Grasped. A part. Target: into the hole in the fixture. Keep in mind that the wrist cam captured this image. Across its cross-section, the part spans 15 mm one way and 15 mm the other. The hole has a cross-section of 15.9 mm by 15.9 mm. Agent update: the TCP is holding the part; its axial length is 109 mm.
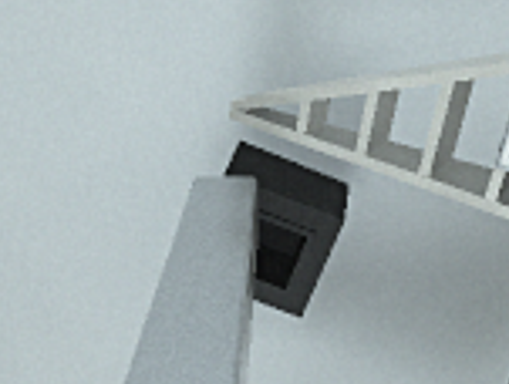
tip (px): (226, 209)
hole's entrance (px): (267, 252)
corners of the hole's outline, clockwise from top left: (247, 213), (307, 237), (285, 290), (227, 267)
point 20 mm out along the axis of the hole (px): (256, 289)
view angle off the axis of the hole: 26°
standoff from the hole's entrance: 6.6 mm
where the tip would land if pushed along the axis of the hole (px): (230, 198)
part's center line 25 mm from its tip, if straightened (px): (207, 255)
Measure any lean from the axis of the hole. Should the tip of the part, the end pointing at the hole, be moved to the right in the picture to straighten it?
Yes
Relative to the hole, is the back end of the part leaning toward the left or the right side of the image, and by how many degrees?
Toward the right side, 4 degrees
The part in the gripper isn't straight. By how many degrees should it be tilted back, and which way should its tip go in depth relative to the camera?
8°, tip toward the camera
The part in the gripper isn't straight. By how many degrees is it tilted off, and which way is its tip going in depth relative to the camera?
8°, tip away from the camera
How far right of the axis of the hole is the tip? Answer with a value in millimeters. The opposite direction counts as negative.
-12.8
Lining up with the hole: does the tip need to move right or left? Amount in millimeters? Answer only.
right, 12.8 mm
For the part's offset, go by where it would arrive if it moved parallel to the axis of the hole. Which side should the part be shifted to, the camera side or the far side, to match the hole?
The far side, 10.2 mm.
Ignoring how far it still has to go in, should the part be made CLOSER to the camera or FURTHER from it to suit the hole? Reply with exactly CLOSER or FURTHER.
FURTHER
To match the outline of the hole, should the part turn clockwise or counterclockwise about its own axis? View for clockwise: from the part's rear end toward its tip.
clockwise
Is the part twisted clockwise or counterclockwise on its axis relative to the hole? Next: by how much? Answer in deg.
counterclockwise, 21°
